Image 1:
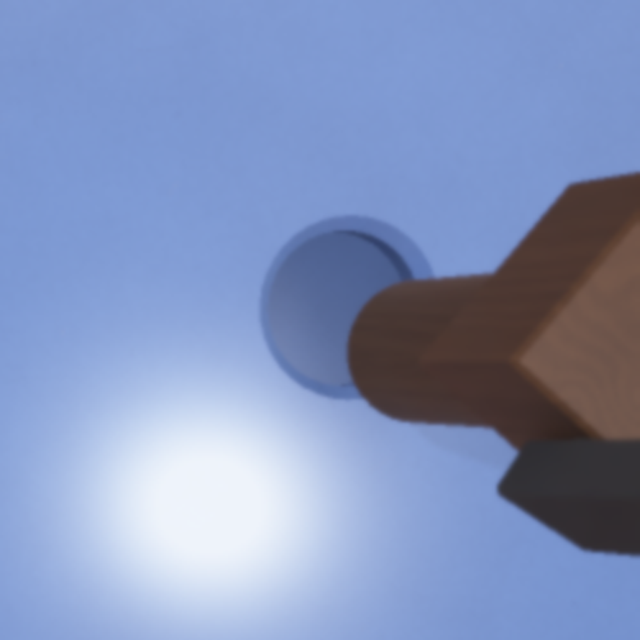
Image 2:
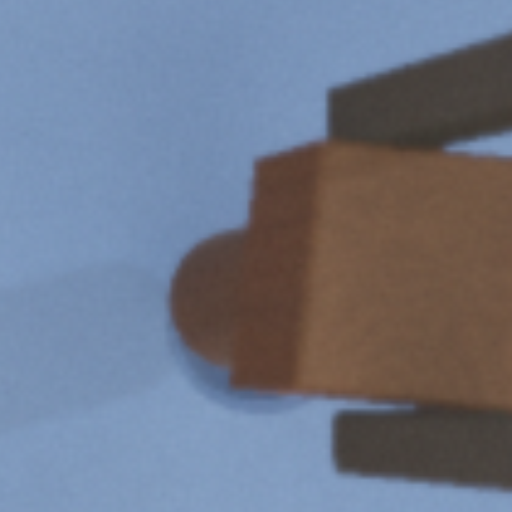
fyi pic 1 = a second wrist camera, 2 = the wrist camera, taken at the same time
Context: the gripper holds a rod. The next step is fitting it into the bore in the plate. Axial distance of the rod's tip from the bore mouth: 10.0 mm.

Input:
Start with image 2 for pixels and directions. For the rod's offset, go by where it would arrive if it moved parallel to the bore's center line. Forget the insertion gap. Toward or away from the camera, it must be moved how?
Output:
Away from the camera
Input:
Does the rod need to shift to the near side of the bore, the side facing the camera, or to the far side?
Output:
far
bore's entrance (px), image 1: (350, 307)
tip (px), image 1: (416, 351)
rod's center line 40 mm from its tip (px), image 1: (628, 348)
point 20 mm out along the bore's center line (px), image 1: (433, 302)
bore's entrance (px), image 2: (261, 323)
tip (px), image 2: (242, 299)
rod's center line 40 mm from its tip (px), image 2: (397, 282)
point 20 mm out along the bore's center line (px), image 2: (329, 318)
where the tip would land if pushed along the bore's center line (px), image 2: (212, 302)
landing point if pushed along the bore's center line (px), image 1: (376, 352)
